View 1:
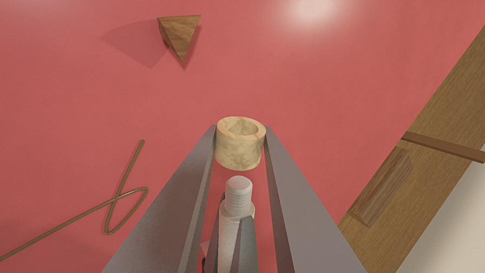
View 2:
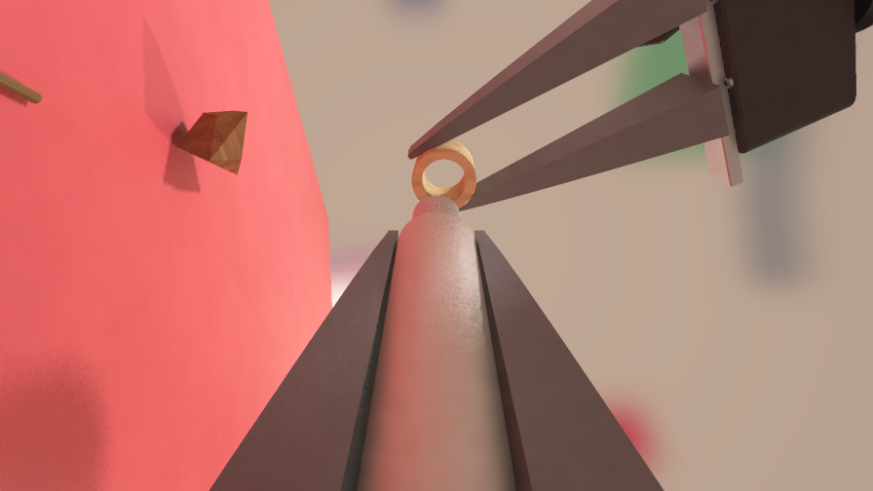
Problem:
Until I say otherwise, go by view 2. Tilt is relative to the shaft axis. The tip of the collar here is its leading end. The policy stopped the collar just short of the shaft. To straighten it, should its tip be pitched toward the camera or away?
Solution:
Its tip should be pitched away from the camera.
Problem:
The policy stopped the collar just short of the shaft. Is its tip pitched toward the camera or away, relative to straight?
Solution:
Its tip is pitched toward the camera.
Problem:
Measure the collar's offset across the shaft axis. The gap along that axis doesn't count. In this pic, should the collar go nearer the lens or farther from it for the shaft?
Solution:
Farther
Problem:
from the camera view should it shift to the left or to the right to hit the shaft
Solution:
to the left
